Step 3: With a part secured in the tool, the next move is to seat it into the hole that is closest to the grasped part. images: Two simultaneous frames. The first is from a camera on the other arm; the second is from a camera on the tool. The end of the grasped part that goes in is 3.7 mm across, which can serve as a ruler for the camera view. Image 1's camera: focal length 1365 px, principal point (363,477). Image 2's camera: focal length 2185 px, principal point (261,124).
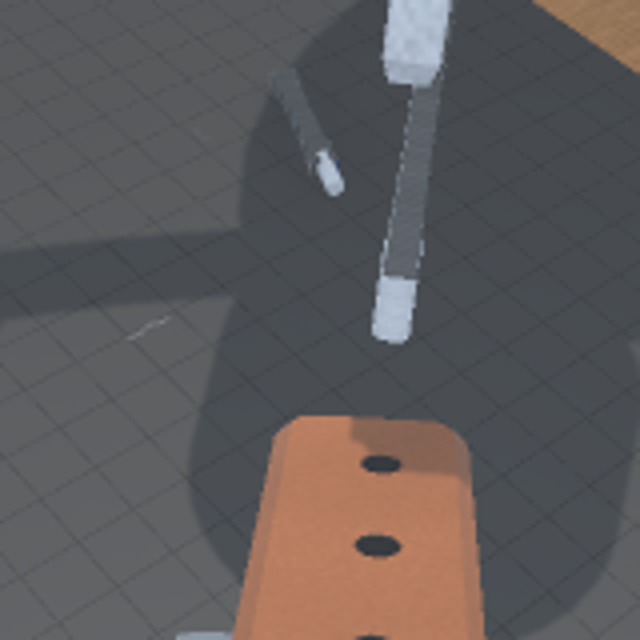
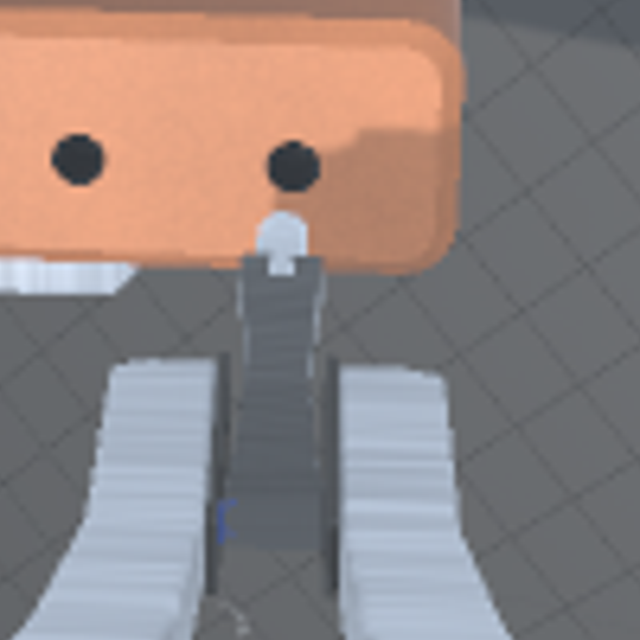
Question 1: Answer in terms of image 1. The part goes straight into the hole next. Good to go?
No. Tilt the part's back end 5° to the left and 3° nearer to the camera, pivoting on its tip. Then guide it straight in.
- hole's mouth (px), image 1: (381,464)
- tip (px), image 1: (389,335)
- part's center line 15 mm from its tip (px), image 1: (412,185)
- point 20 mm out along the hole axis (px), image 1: (393,279)
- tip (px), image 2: (282,233)
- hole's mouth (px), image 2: (293,167)
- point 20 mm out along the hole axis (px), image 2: (276,263)
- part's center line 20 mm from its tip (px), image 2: (278,370)
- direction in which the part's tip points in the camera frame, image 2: [0.02, -0.40, 0.92]
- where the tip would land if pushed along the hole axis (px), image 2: (294,167)
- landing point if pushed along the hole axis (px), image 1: (381,463)
